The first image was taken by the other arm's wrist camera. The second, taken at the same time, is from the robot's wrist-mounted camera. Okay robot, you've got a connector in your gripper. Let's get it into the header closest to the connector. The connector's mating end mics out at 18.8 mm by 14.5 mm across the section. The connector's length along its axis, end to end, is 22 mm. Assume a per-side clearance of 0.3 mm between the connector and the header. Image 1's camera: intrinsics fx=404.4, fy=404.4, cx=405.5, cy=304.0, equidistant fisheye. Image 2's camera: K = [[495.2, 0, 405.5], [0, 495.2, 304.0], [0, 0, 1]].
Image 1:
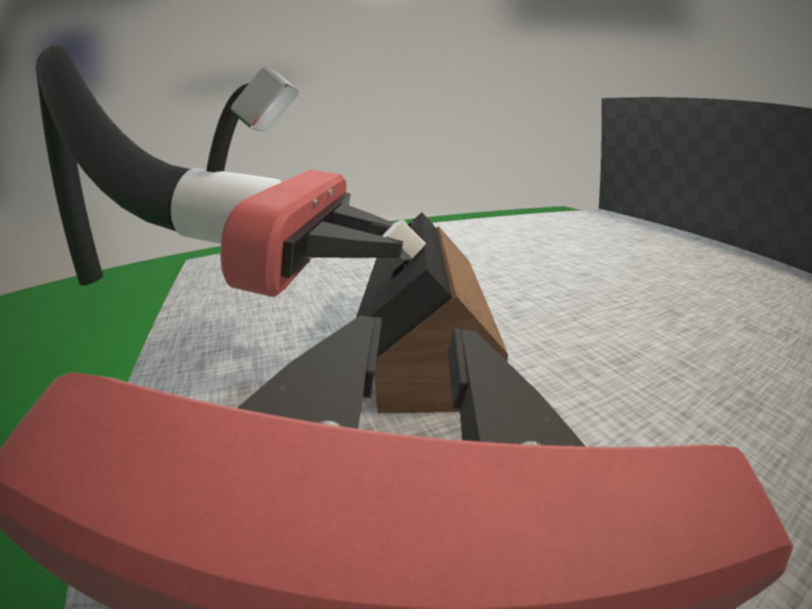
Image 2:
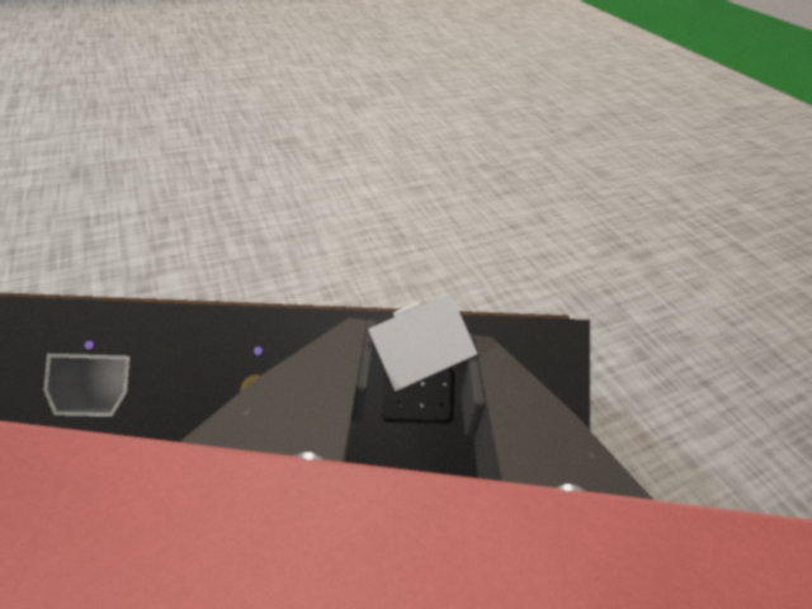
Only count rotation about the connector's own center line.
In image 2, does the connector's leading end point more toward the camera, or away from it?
away

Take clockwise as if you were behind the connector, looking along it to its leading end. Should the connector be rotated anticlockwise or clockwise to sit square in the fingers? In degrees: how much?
clockwise, 31°
